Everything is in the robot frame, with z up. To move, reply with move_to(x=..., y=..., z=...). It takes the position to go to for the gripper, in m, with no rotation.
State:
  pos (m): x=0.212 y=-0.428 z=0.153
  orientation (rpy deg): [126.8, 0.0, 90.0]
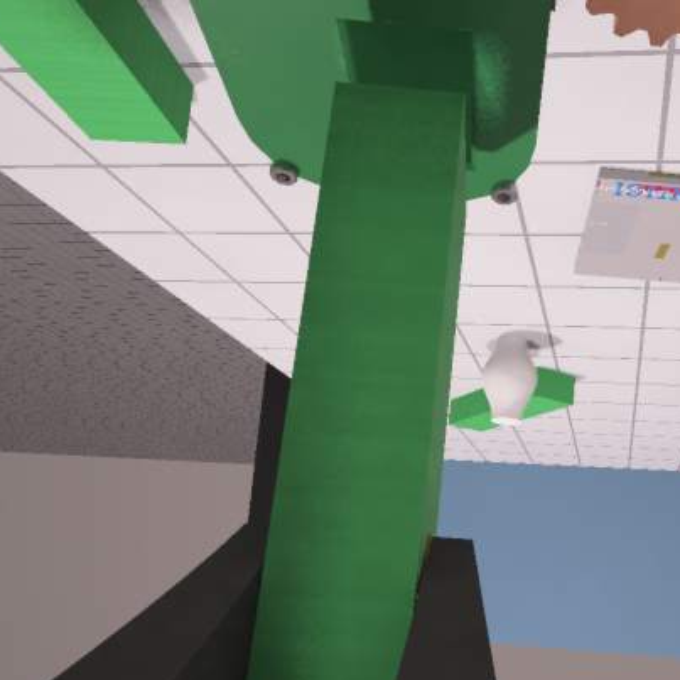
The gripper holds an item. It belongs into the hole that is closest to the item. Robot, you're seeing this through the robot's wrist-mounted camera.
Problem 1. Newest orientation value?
[126.8, 0.0, 90.0]

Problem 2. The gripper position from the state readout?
x=0.212 y=-0.428 z=0.153
